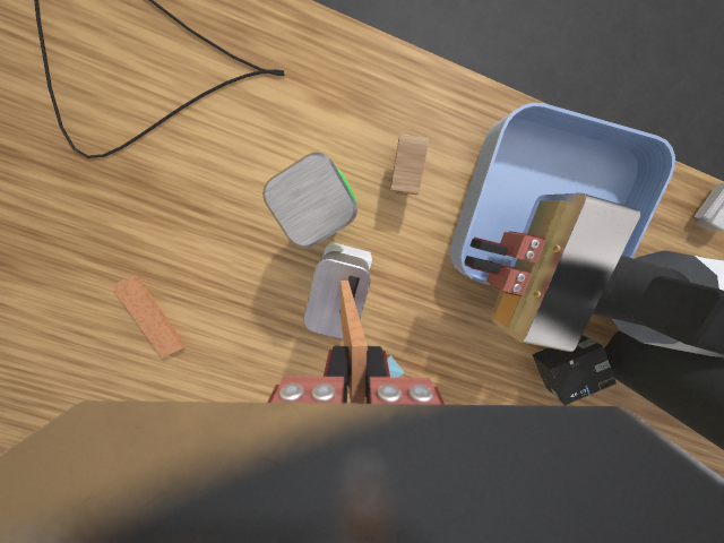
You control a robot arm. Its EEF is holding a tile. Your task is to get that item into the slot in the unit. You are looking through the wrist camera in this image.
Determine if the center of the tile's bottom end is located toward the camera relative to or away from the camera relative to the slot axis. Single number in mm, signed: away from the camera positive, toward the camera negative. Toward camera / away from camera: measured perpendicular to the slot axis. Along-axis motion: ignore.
2.3
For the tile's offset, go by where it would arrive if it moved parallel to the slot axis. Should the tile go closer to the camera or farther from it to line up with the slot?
Closer
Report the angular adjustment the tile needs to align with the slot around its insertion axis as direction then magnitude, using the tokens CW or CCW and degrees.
CW 14
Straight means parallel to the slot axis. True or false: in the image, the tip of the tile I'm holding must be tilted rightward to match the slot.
True
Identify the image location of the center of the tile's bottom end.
(344, 298)
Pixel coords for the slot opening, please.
(349, 295)
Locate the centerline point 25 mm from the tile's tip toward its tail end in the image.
(346, 312)
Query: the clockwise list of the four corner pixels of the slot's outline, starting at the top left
(349, 275), (359, 277), (349, 315), (339, 312)
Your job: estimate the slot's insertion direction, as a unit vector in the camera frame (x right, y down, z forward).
[-0.01, -0.22, 0.98]
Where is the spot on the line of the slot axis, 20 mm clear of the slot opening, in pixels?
(348, 305)
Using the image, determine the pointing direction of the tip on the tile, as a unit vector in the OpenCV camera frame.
[-0.13, -0.22, 0.97]
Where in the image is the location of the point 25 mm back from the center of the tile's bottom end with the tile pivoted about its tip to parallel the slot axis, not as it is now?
(341, 312)
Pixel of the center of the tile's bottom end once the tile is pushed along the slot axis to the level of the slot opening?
(344, 298)
